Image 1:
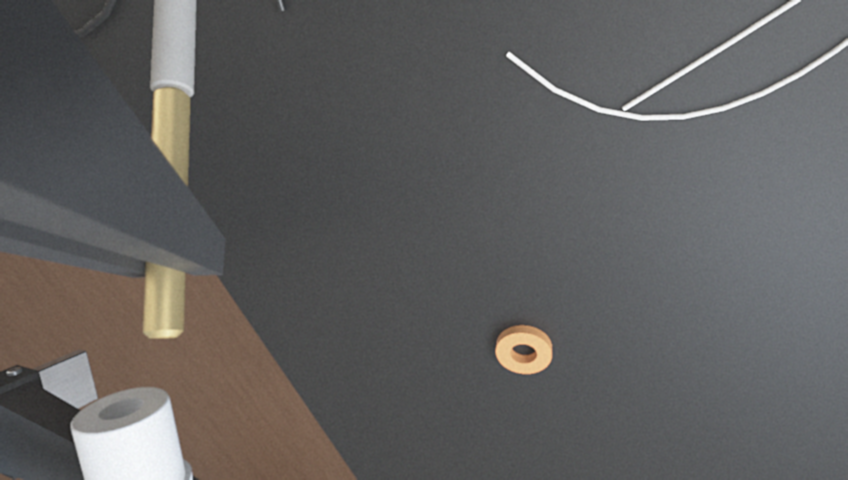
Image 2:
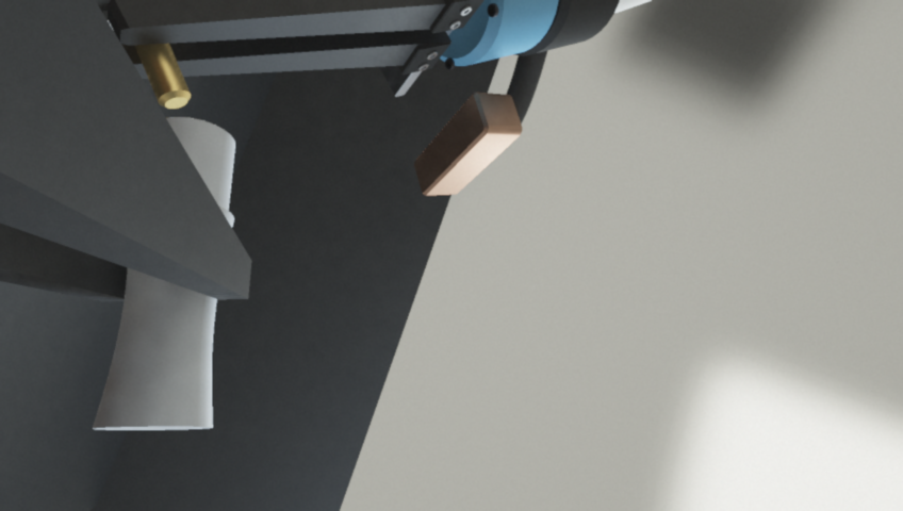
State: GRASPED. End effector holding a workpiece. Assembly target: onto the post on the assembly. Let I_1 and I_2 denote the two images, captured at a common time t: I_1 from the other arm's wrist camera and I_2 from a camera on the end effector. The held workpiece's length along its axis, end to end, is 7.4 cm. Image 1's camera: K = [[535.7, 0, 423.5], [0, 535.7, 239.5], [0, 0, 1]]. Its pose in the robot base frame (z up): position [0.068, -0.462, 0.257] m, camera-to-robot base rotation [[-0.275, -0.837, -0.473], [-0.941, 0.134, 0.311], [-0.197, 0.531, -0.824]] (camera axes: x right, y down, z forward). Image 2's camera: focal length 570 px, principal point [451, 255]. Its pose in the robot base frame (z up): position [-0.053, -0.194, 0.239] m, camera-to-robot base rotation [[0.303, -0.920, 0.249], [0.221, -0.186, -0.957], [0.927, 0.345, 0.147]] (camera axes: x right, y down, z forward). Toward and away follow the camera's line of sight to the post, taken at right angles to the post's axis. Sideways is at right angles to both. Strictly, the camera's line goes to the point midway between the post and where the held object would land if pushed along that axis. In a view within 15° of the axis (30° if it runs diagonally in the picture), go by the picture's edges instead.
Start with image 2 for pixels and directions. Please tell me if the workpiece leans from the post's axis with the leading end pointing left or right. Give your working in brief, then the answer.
Leading end at [193, 137]
50 mm back along its center line: [168, 323]
If it were straight, that would be at [265, 310]
The difference has a component of 92.9 px left
At about 4.36 px/mm, that's 92.9 / 4.36 = 21.3 mm
Its tail end leans asin(21.3 / 50) = 25° that way, so its leading end points right
Answer: right

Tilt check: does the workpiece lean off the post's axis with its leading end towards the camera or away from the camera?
away

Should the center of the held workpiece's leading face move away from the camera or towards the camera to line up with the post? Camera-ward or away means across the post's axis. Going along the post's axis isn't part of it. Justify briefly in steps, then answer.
Image 2: leading end at [193, 137], post at [176, 103]
Image 1: leading end at [121, 408], post at [163, 337]
Let g be the gap along the axis, d the offset away from image 2's camera, and s the offset to the right in image 2
s ≈ 0.6 mm
In image 2 it looks 9.4 mm out along the axis: 0.89 g + 0.46 d = 9.4
In image 1 it looks -8.5 mm across the axis (right is positive): 0.74 d - 0.67 s = -8.5
Solving: g = 16.2 mm, d = -10.9 mm
Answer: away
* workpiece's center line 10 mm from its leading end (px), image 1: [130, 445]
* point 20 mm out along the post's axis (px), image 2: [202, 165]
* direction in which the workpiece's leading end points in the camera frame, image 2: [-0.02, -0.95, 0.31]
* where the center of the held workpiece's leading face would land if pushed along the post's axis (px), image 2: [171, 83]
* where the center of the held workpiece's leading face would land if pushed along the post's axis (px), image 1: [124, 340]

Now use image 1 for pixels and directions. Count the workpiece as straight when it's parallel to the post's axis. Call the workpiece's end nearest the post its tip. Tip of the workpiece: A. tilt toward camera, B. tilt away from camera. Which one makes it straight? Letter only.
B

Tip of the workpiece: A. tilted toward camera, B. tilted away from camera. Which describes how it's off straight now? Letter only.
A

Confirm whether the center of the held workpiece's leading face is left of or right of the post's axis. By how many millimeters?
8.3 mm left

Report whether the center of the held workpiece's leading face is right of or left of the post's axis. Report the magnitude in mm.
8.3 mm left
